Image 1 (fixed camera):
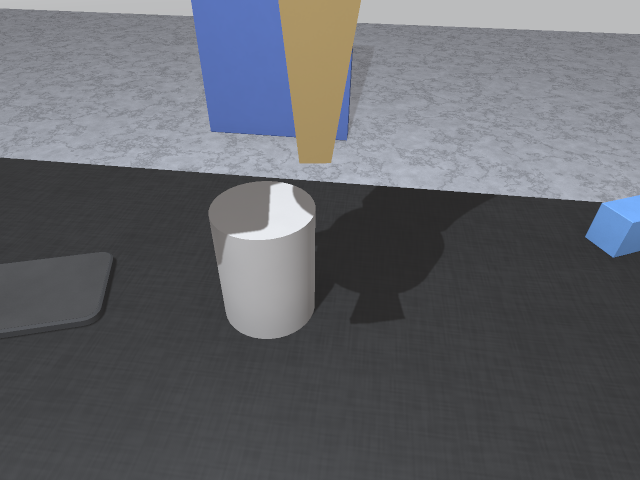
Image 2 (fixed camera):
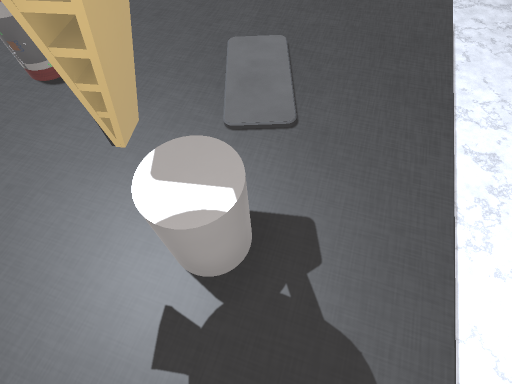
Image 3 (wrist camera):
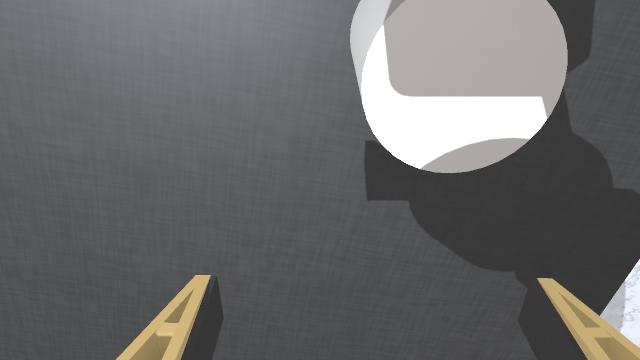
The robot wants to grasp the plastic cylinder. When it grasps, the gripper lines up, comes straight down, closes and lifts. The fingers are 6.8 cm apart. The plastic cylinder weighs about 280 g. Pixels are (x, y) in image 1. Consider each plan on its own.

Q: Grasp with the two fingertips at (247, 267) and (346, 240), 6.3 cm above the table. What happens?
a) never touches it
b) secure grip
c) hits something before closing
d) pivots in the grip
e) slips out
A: c

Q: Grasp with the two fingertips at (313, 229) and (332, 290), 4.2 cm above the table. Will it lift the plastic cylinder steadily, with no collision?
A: No.
